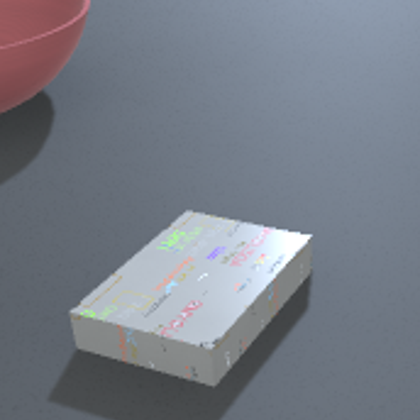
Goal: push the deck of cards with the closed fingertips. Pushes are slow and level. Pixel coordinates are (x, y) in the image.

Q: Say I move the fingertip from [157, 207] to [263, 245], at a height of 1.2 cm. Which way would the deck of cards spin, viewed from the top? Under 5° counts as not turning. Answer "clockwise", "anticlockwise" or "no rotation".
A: clockwise
